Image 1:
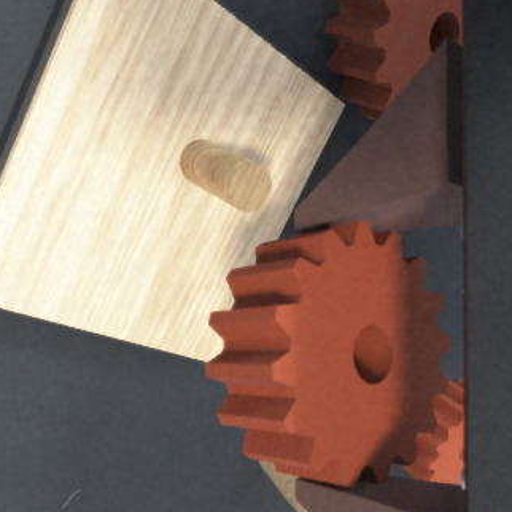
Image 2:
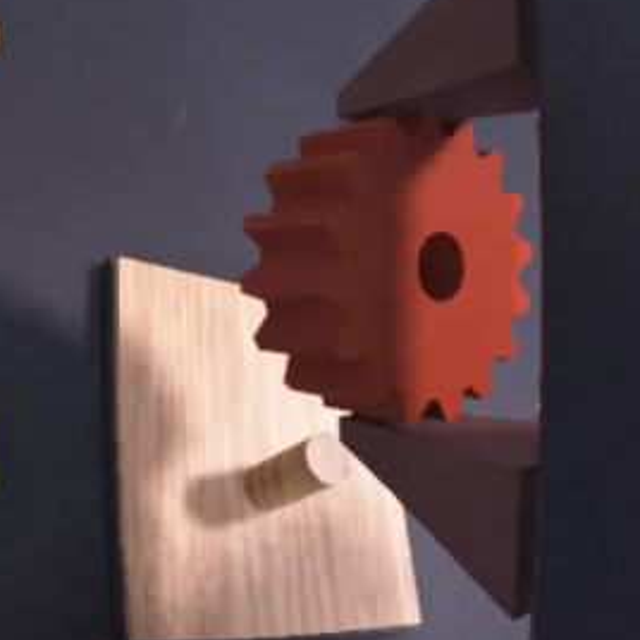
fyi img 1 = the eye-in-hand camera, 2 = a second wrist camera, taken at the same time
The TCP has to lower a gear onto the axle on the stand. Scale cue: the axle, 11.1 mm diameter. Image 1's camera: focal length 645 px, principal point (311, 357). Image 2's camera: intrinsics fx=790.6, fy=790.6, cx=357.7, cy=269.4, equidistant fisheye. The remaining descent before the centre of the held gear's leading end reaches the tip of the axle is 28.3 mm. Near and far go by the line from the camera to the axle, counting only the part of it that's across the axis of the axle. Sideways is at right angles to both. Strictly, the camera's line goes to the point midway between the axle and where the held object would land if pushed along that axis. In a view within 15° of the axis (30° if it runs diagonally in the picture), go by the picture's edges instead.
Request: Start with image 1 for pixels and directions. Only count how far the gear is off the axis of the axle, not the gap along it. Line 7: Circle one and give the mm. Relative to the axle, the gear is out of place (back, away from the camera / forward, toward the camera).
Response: Back, away from the camera, 14.0 mm

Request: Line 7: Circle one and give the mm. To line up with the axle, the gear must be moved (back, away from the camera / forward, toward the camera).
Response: Forward, toward the camera, 14.0 mm
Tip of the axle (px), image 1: (251, 188)
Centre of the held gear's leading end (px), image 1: (304, 355)
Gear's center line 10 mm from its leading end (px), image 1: (337, 354)
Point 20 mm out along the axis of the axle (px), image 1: (303, 215)
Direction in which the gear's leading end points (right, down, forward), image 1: [-0.68, 0.00, 0.73]
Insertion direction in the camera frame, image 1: [-0.60, -0.45, 0.67]
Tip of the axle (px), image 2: (329, 457)
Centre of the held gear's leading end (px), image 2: (357, 267)
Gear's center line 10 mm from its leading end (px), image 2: (397, 267)
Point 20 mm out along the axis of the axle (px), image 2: (395, 426)
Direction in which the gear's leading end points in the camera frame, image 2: [-0.68, 0.00, 0.73]
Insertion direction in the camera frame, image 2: [-0.62, 0.45, 0.64]
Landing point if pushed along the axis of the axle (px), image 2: (270, 330)
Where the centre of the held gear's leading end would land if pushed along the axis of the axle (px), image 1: (236, 303)
